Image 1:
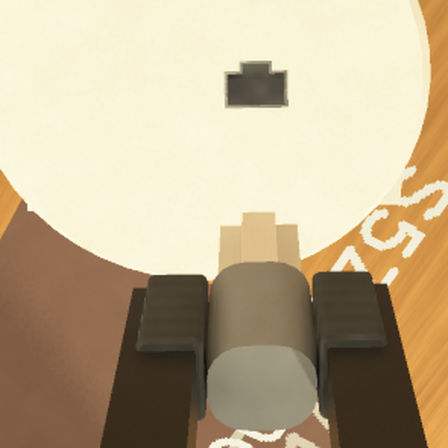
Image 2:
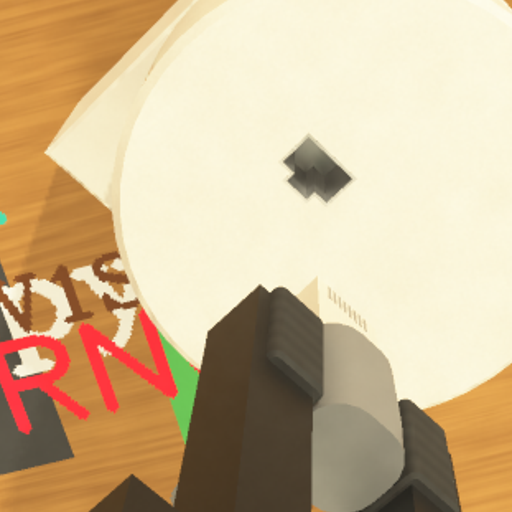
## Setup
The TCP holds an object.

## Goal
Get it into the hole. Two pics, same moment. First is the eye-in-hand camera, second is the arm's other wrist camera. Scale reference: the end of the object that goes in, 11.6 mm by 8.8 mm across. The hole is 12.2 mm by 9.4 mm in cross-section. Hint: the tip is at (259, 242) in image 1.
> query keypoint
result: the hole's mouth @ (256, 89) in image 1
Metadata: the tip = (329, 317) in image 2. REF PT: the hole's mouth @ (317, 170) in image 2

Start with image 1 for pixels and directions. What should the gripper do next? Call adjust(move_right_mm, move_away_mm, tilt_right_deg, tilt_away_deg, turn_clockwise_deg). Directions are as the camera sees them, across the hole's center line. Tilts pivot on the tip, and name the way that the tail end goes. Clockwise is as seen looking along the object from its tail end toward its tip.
adjust(0.0, -0.2, 0, 0, 0)
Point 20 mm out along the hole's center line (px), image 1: (256, 129)
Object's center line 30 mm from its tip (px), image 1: (261, 371)
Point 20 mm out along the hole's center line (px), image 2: (320, 208)
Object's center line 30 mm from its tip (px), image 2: (339, 442)
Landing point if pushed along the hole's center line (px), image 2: (318, 169)
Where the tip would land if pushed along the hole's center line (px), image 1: (256, 90)
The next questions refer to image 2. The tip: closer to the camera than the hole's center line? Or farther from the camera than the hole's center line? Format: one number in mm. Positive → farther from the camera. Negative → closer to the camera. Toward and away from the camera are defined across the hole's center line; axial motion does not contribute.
0
